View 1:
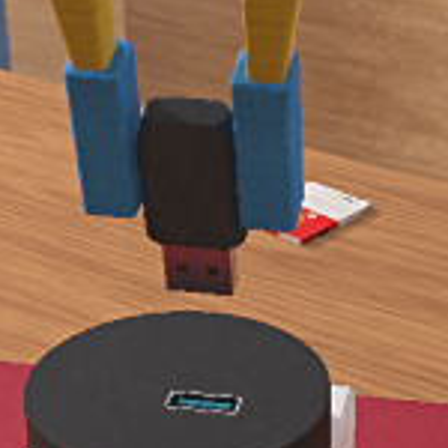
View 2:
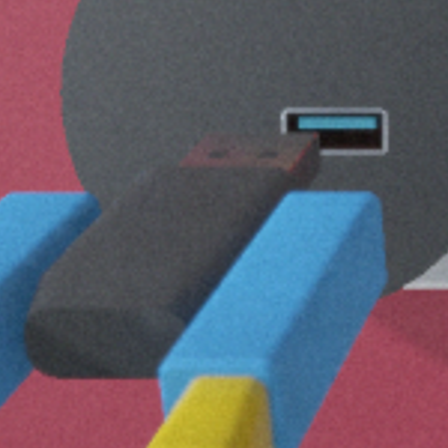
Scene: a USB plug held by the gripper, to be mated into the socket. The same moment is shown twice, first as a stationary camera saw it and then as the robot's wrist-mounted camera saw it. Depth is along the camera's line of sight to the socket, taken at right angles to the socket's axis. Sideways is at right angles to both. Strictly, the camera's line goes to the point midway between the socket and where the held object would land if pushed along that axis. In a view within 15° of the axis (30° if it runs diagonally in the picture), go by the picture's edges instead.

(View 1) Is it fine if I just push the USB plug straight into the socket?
No. Swing the USB plug's rear end 2° to the right and 13° away from the viewer, pivoting on its tip. Move the USB plug 0.5 mm to the left and 2.1 mm toward the viewer. Then slide it straight in.
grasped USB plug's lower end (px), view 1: (202, 285)
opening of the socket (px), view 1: (203, 402)
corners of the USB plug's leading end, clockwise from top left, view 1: (171, 274), (239, 280), (233, 297), (165, 291)
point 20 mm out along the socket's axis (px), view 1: (200, 304)
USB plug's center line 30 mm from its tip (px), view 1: (189, 147)
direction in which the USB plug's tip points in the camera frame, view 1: [0.07, 0.73, 0.68]
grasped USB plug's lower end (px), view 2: (265, 150)
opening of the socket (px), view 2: (334, 131)
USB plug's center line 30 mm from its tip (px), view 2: (144, 297)
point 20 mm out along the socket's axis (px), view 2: (274, 166)
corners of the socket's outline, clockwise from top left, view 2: (284, 112), (384, 112), (384, 151), (284, 150)
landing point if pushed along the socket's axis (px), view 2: (334, 113)
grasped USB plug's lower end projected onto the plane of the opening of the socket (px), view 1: (206, 395)
